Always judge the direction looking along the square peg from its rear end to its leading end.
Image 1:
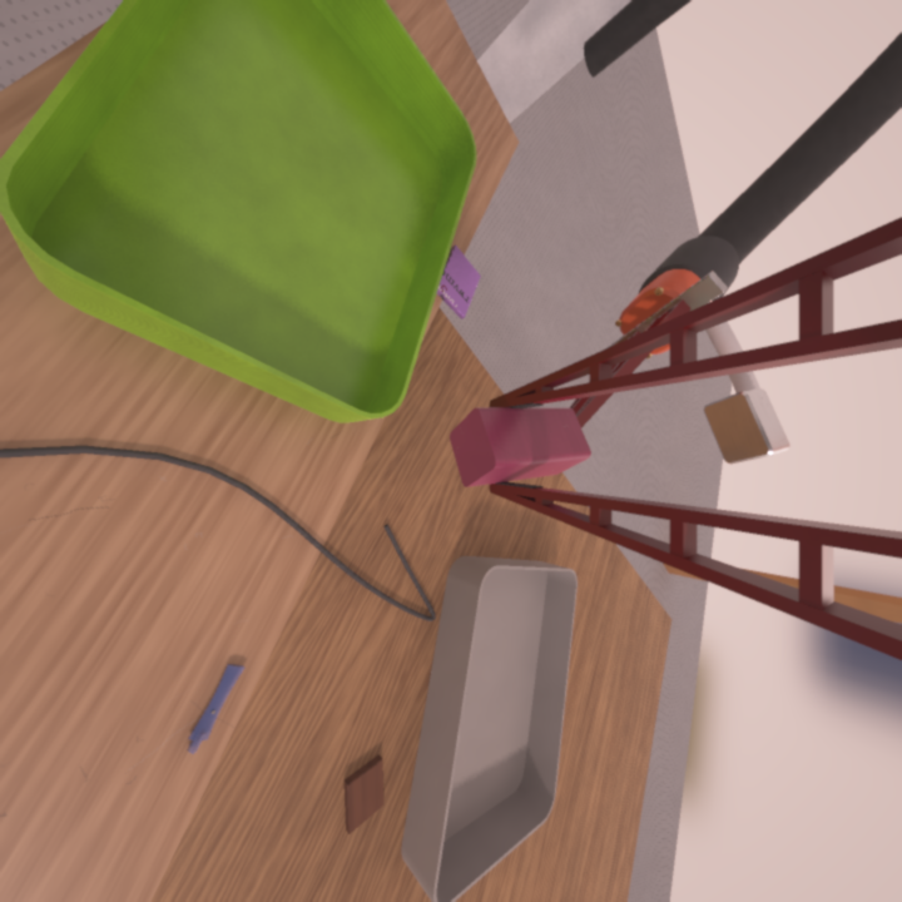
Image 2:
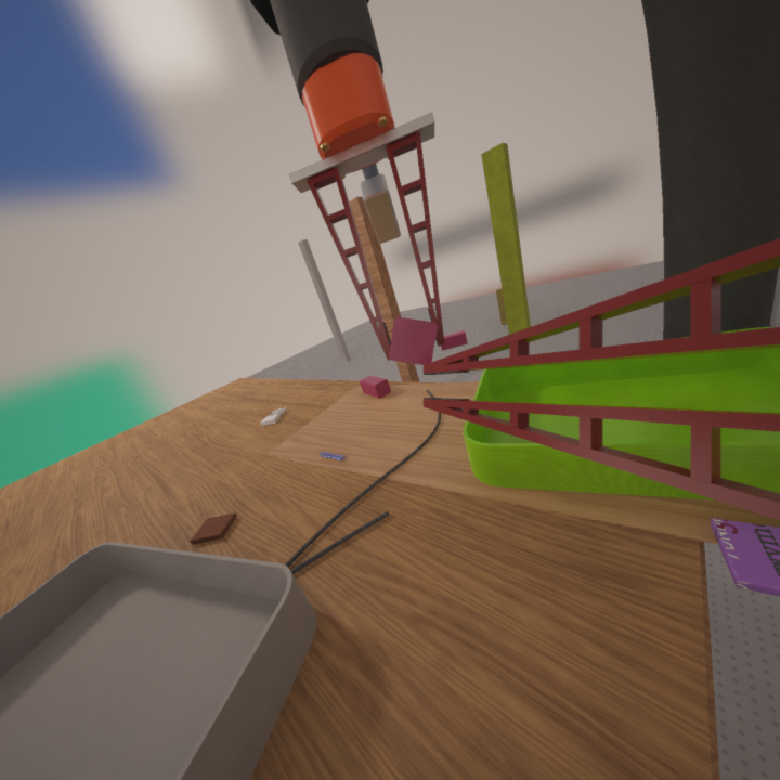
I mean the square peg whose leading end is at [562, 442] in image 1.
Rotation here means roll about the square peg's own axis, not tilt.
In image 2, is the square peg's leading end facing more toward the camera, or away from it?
Toward

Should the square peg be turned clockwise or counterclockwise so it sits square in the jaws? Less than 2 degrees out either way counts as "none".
Clockwise

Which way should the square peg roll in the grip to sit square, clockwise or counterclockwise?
Clockwise
